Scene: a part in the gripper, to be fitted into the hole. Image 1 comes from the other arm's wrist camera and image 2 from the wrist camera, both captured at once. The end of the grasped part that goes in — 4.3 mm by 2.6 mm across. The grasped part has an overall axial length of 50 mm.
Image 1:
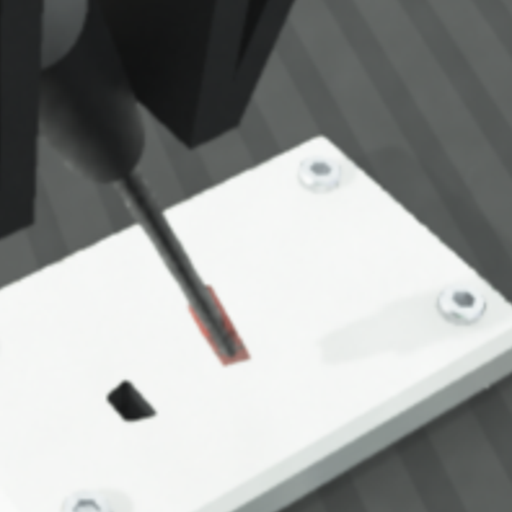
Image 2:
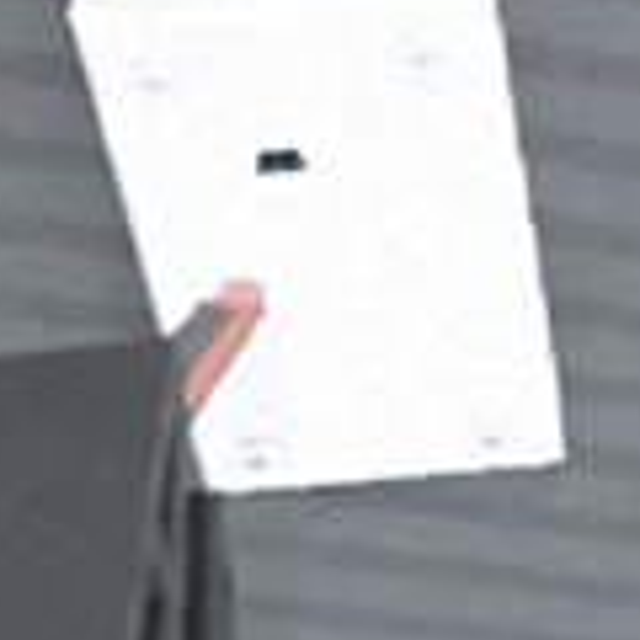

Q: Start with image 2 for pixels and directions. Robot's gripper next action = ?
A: Tilt the part's tail end 10 degrees right and 26 degrees away from the camera, pivoting on its tip. Turn it 12 degrees counterclockwise, as seen from its tail end. Shift the part 1.8 mm right and 7.7 mm towards the camera. Then slide it straight in.
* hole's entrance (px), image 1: (129, 403)
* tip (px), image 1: (228, 346)
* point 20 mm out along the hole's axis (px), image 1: (148, 239)
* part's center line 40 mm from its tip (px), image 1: (79, 98)
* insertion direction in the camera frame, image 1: [-0.03, 0.54, 0.84]
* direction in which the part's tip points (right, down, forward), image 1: [0.32, 0.22, 0.92]
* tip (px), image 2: (244, 290)
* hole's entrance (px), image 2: (279, 161)
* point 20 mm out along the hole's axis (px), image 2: (264, 340)
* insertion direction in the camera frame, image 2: [0.01, -0.62, 0.79]
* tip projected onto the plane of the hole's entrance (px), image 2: (250, 231)
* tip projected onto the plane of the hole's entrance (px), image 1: (217, 396)
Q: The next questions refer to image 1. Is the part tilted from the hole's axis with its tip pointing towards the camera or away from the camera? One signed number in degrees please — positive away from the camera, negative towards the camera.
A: +22
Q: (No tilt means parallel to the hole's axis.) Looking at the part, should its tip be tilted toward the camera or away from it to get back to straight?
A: toward
